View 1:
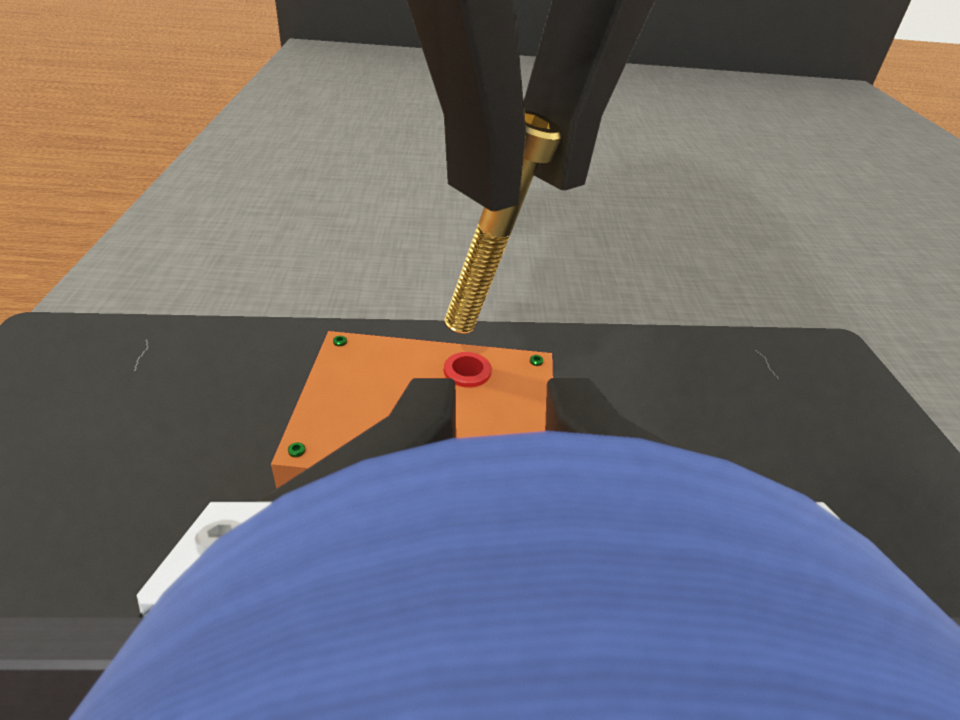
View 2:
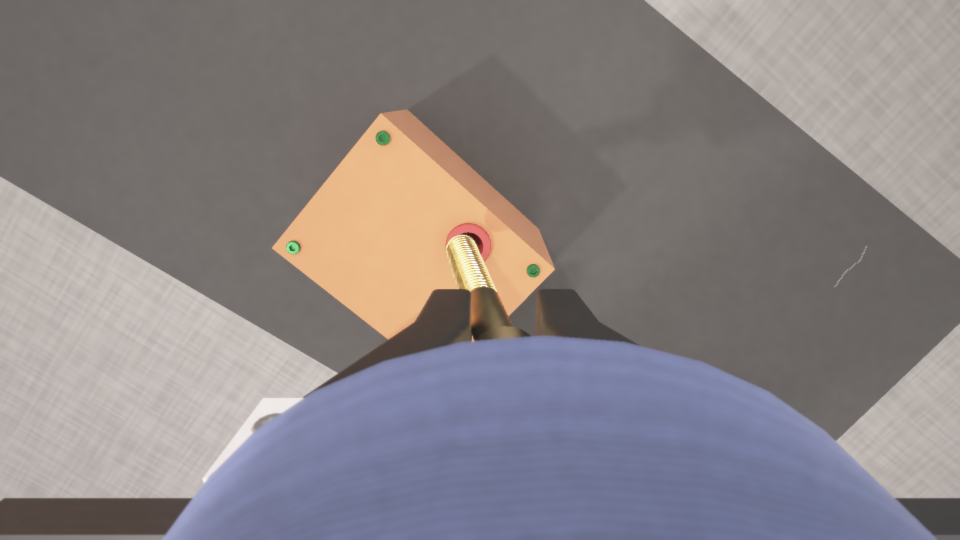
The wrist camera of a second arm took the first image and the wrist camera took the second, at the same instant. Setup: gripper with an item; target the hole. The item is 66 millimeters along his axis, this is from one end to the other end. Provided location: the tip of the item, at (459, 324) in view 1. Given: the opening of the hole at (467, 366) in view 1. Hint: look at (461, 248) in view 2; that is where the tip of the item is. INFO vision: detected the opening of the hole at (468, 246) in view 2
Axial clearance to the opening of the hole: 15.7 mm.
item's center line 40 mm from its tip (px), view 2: (485, 312)
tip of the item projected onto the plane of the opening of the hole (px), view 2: (463, 236)
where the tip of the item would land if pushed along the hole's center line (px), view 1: (456, 361)
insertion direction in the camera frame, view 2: [0.00, -0.31, 0.95]
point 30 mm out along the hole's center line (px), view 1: (473, 290)

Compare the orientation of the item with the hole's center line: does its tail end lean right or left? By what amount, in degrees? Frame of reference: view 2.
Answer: right, 11 degrees

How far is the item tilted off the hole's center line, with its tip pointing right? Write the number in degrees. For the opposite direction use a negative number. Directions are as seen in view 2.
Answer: -11
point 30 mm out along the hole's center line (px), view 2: (465, 274)
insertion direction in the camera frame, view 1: [-0.07, 0.76, 0.64]
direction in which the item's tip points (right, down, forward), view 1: [-0.31, 0.73, 0.61]

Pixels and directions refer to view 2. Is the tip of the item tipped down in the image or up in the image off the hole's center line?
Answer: up

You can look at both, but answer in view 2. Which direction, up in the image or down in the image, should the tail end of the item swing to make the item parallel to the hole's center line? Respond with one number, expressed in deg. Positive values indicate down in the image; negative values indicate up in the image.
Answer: -8

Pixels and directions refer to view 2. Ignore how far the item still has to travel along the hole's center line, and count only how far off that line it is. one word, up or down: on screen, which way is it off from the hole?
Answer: up

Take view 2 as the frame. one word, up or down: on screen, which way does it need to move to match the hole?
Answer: down
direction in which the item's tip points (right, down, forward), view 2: [-0.19, -0.44, 0.88]
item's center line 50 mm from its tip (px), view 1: (512, 180)
